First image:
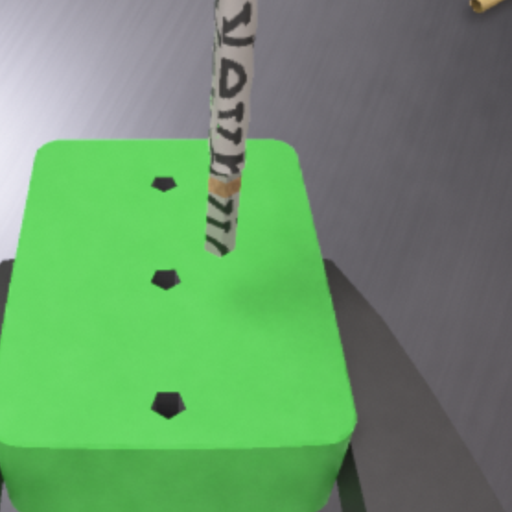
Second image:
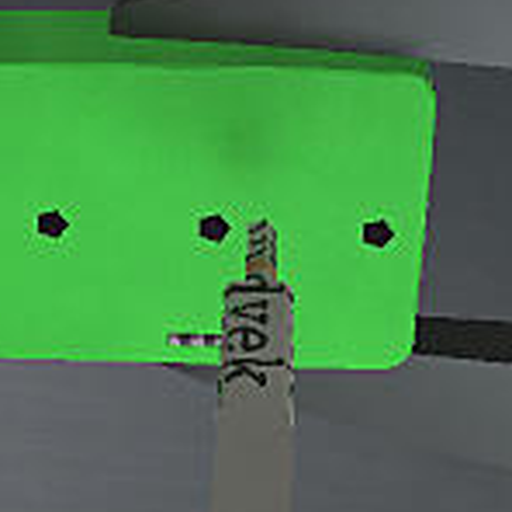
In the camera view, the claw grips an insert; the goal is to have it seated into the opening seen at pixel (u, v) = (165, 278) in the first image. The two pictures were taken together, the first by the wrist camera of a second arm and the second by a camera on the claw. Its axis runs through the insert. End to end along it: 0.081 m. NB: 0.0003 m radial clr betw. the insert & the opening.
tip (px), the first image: (219, 247)
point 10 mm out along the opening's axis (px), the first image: (166, 219)
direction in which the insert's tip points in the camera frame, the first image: [0.00, 0.79, 0.61]
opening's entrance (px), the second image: (214, 228)
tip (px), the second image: (260, 231)
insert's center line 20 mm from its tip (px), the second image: (257, 331)
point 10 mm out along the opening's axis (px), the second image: (210, 271)
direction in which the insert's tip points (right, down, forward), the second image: [0.03, -0.60, 0.80]
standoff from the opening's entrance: 10.7 mm
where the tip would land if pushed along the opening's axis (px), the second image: (262, 186)
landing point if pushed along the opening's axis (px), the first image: (214, 311)

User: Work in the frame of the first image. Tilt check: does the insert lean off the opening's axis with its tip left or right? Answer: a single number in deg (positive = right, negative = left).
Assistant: 0.0

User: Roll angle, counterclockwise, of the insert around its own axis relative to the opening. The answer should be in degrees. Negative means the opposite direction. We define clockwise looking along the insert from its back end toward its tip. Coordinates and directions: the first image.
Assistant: 0.0

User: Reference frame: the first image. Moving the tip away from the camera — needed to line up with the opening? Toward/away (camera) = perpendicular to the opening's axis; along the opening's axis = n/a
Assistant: yes

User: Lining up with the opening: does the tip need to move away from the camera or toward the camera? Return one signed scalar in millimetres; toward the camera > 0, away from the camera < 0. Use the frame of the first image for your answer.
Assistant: -5.2

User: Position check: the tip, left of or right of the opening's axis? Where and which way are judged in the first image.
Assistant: right
